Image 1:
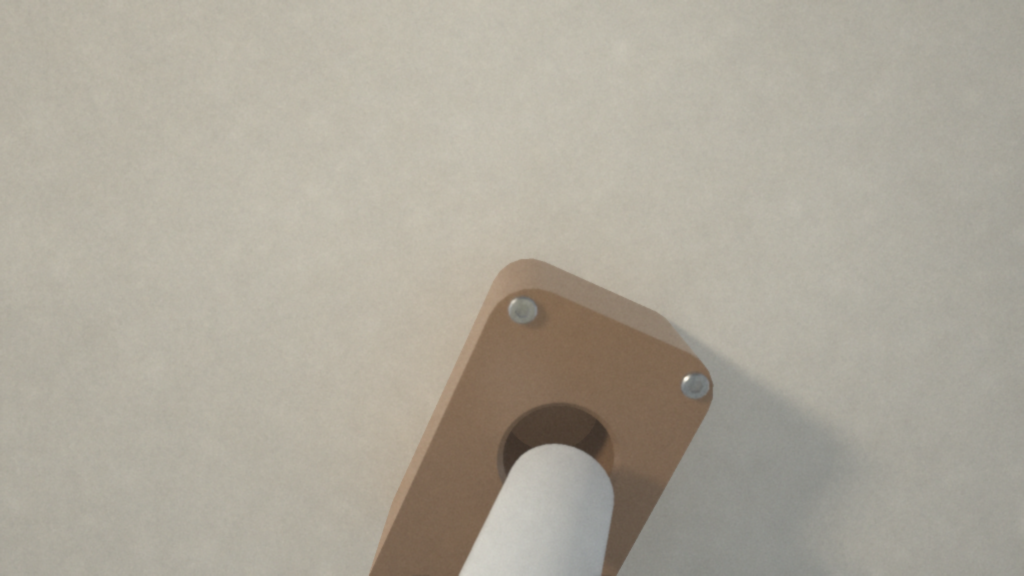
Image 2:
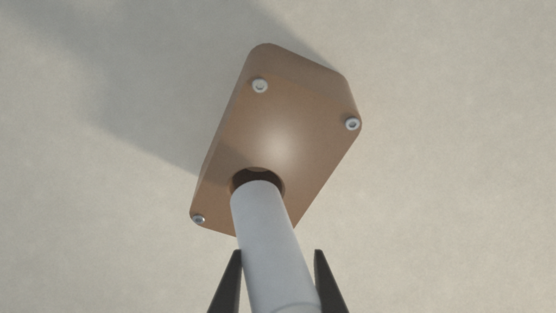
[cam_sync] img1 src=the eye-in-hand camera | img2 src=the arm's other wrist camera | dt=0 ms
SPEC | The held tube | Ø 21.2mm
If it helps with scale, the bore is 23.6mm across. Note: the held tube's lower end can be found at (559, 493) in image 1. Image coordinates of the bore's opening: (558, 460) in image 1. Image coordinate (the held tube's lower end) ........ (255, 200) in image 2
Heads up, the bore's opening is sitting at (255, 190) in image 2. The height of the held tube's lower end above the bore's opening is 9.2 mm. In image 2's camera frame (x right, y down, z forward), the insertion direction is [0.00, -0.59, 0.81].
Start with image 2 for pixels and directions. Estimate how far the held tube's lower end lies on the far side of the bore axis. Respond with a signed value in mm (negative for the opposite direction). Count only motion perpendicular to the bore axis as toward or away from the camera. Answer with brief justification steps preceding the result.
Image 2: leading end at (255, 200), bore at (255, 190)
Image 1: leading end at (559, 493), bore at (558, 460)
Let g be the gap along the axis, d the offset away from image 2's camera, and s the offset to the right in image 2
s ≈ 0.2 mm
In image 2 it looks 4.3 mm out along the axis: 0.66 g + 0.75 d = 4.3
In image 1 it looks 6.3 mm out along the axis: 0.47 g - 0.86 d - 0.21 s = 6.3
Solving: g = 9.2 mm, d = -2.4 mm
So: -2.4

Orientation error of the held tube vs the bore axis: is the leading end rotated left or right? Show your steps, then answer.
Leading end at (255, 200)
50 mm back along its center line: (286, 307)
If it were straight, that would be at (247, 312)
The difference has a component of 38.4 px right
At about 3.26 px/mm, that's 38.4 / 3.26 = 11.8 mm
Its back end leans asin(11.8 / 50) = 14° that way, so its leading end points left
So: left

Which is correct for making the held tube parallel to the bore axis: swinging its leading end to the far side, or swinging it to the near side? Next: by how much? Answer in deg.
2° to the near side
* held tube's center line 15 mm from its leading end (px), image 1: (545, 537)
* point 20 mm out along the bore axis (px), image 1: (566, 513)
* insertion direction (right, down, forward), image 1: [0.00, -0.23, 0.97]
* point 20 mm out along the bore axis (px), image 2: (253, 223)
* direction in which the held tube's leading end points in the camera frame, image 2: [-0.24, -0.56, 0.79]
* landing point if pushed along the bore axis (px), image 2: (256, 186)
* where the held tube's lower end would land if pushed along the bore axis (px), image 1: (556, 470)
